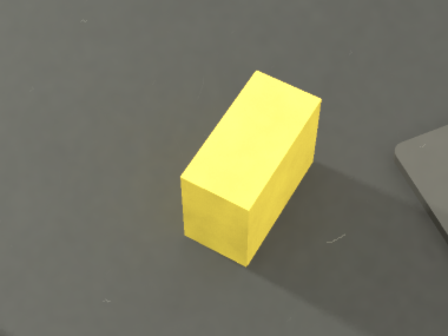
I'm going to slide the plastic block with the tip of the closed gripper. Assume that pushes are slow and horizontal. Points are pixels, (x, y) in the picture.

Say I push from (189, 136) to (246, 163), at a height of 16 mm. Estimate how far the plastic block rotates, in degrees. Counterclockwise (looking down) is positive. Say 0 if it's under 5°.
-6
